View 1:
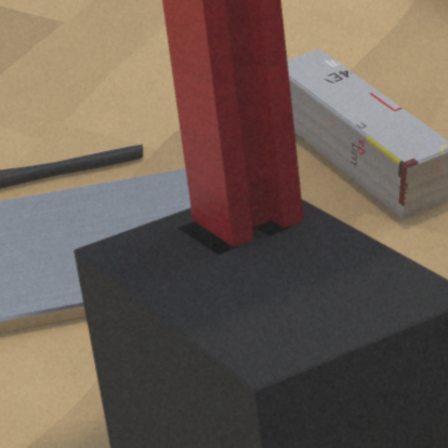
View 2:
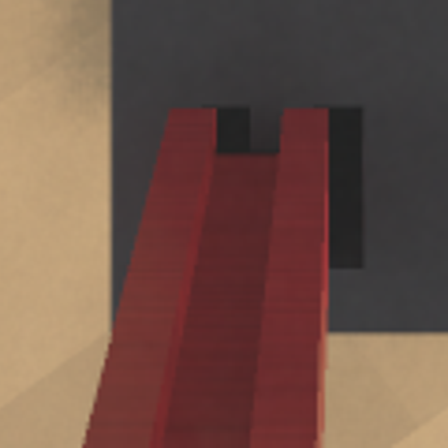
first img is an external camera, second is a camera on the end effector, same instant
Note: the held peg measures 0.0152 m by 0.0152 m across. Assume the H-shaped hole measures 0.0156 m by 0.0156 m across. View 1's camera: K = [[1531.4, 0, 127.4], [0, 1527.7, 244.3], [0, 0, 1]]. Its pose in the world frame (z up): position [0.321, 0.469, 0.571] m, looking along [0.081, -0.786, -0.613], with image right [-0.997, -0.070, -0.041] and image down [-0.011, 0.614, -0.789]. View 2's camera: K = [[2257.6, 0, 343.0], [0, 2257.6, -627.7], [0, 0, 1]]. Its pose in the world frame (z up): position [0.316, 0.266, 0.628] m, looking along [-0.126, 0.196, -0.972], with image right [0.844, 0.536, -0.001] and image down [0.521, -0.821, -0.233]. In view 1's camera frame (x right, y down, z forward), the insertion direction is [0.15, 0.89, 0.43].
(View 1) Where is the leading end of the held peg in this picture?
(247, 221)
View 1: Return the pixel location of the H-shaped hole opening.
(233, 227)
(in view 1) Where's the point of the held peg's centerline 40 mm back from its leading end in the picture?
(223, 18)
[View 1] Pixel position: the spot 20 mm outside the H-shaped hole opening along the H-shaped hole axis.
(219, 129)
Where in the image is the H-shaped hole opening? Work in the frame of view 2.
(282, 187)
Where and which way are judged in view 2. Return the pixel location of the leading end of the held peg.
(249, 187)
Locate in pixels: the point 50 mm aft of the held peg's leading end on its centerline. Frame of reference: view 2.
(217, 423)
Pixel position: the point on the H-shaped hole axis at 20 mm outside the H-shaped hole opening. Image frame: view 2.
(275, 269)
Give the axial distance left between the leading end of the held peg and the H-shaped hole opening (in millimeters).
0 mm
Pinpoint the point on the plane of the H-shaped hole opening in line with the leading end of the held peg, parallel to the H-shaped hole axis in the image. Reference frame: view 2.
(249, 186)
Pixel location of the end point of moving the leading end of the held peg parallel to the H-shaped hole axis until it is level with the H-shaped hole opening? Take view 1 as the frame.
(247, 222)
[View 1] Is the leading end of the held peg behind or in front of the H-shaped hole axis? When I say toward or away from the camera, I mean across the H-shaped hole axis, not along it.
Behind
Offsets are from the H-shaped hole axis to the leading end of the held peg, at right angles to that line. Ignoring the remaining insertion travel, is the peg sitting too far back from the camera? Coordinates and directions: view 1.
Yes.
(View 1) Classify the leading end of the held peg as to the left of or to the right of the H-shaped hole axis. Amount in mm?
Right, 3 mm
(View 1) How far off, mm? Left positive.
-3 mm
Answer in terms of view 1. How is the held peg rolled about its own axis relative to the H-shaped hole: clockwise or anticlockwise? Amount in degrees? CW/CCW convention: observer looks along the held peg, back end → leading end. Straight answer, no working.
0°
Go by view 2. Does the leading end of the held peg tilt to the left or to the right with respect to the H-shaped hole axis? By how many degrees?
0°
